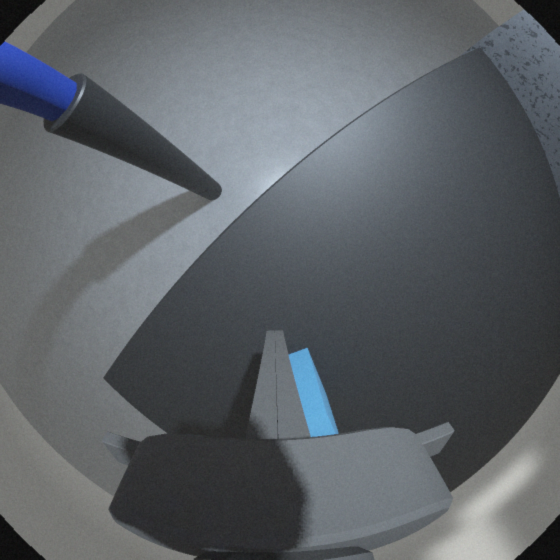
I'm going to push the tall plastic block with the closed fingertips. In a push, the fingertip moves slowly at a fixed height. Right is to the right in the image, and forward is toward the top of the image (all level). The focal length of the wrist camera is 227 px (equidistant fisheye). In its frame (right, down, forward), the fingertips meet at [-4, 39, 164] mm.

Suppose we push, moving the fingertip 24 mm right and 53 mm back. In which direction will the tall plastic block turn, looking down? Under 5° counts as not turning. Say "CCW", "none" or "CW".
none

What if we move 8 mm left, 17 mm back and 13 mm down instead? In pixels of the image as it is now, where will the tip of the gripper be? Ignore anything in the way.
[264, 345]

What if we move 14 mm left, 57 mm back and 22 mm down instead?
[259, 376]
